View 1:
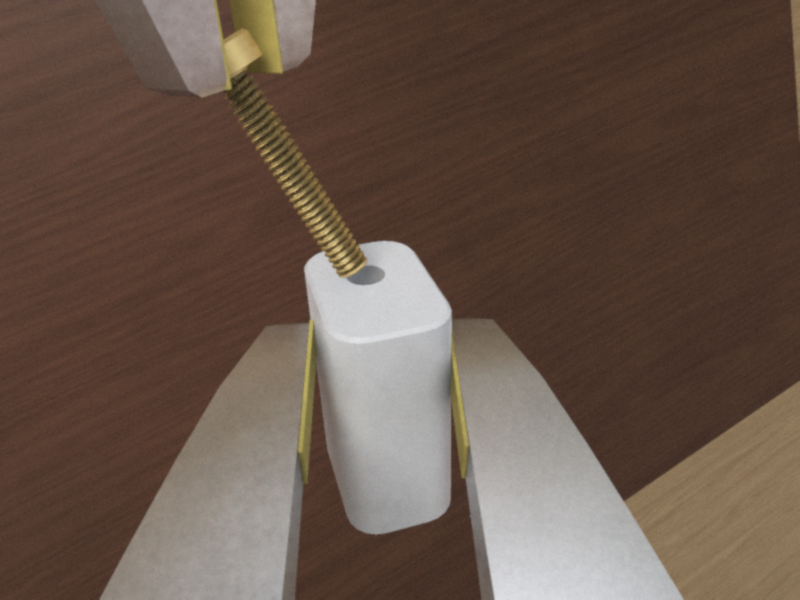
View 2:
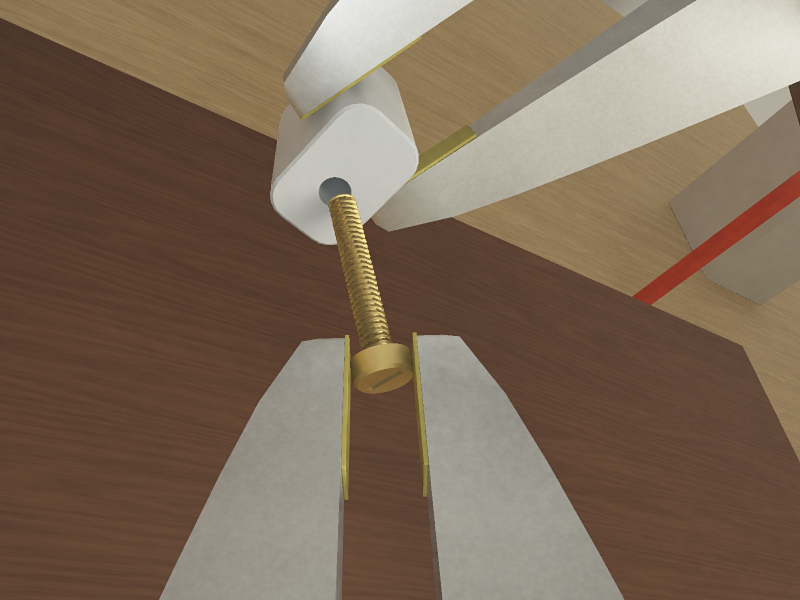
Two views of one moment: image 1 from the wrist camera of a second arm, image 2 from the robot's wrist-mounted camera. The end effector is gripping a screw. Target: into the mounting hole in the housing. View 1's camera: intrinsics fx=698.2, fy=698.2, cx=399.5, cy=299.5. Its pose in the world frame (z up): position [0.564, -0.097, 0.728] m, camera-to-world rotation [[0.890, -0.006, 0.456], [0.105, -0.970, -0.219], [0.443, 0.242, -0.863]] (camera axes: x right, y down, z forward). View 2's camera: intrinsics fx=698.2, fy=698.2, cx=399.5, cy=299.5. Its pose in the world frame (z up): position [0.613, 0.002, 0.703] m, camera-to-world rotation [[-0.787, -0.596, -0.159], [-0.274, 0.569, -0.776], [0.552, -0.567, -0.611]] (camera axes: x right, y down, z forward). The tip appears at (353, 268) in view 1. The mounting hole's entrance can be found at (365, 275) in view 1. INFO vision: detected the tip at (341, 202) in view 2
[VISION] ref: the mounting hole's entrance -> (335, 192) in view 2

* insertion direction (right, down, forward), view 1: [0.04, 0.84, 0.54]
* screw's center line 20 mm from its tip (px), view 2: (361, 282)
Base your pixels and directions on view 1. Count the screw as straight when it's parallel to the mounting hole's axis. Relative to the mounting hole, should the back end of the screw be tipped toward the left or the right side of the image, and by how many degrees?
Toward the right side, 26 degrees
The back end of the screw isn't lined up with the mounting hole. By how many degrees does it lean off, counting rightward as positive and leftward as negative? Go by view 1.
-26°
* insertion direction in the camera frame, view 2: [-0.10, -0.55, 0.83]
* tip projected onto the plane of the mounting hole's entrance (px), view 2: (341, 198)
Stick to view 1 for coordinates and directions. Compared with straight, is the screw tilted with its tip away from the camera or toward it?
It's tilted with its tip toward the camera.
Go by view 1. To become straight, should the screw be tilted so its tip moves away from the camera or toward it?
It should be tilted so its tip moves away from the camera.
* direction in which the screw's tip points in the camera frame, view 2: [-0.23, -0.84, 0.49]
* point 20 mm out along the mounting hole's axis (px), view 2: (337, 238)
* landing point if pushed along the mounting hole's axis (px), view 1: (354, 276)
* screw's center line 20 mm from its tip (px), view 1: (290, 168)
